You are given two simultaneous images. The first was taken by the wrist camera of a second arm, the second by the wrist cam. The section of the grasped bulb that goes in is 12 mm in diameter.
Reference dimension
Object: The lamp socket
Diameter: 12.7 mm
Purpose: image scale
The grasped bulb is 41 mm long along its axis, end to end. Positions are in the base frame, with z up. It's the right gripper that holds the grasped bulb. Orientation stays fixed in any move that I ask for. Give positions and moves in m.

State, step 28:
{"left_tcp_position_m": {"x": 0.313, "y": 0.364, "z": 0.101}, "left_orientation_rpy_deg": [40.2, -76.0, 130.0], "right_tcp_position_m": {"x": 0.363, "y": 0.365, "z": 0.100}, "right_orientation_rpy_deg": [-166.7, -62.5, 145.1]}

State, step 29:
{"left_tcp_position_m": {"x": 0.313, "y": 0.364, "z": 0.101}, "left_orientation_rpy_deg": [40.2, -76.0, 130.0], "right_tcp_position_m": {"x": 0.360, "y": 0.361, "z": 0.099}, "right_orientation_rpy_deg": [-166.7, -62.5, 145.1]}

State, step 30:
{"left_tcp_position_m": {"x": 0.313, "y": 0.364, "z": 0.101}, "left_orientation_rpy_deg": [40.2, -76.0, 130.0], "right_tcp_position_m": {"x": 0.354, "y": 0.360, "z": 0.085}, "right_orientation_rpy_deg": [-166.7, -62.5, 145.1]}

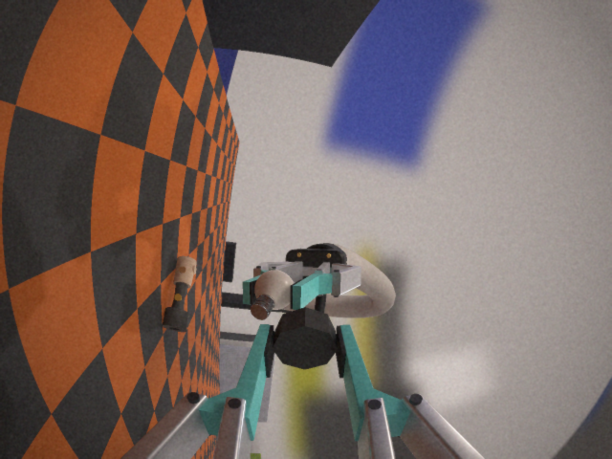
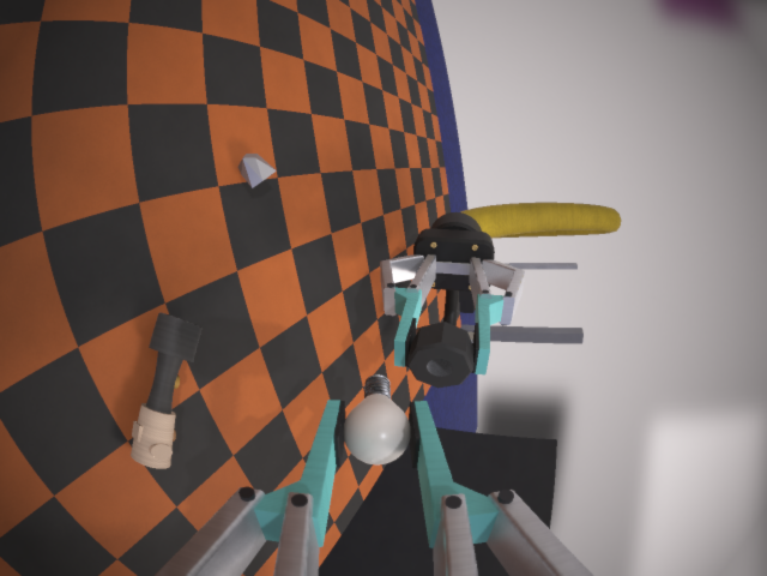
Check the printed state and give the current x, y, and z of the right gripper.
{"x": 0.354, "y": 0.360, "z": 0.085}

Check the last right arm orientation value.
[-166.7, -62.5, 145.1]
